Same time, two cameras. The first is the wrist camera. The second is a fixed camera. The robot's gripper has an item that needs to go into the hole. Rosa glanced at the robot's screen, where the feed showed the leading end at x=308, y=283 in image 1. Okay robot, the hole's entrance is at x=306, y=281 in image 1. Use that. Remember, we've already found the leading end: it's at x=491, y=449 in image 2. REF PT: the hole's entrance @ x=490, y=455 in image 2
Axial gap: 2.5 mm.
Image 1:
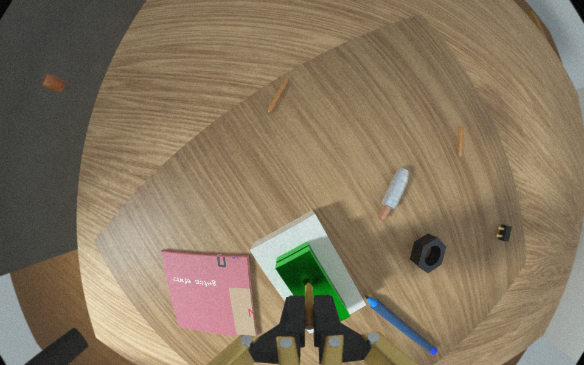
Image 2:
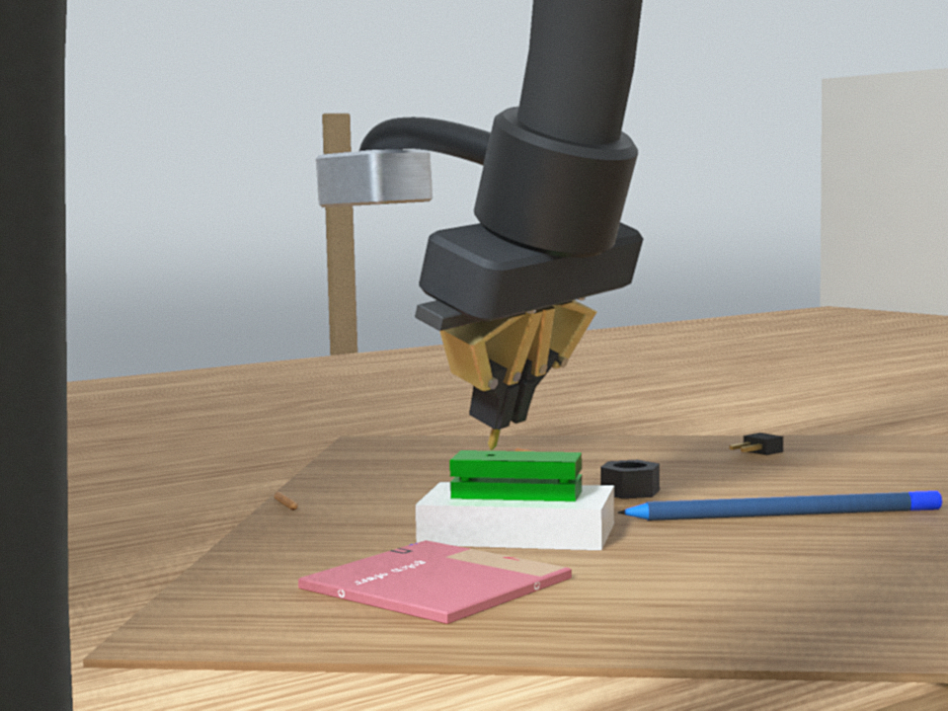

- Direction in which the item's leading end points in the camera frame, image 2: [-0.21, 0.90, 0.39]
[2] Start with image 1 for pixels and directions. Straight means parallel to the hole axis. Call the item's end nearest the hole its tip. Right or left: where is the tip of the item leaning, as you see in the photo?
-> right
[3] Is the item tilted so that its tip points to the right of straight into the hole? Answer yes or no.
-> yes
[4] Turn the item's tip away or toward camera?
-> away
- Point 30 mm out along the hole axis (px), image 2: x=489, y=386
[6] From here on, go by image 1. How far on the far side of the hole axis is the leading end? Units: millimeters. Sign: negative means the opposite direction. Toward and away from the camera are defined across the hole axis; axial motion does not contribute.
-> -0.1
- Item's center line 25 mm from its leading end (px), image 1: x=309, y=322
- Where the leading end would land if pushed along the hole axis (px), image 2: x=491, y=454
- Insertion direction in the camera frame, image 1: [-0.01, -0.03, 1.00]
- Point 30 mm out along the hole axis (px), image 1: x=312, y=313
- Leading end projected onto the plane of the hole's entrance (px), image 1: x=308, y=281
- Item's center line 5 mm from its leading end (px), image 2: x=493, y=439
